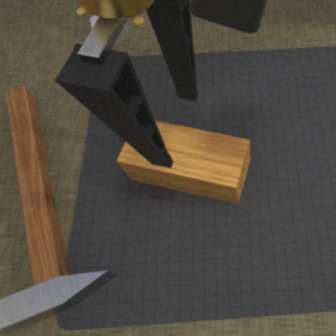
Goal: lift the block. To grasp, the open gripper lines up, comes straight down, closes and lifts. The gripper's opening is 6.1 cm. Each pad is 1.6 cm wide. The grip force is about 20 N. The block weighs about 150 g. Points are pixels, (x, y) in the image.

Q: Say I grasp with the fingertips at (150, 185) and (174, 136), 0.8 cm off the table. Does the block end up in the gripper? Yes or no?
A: Yes
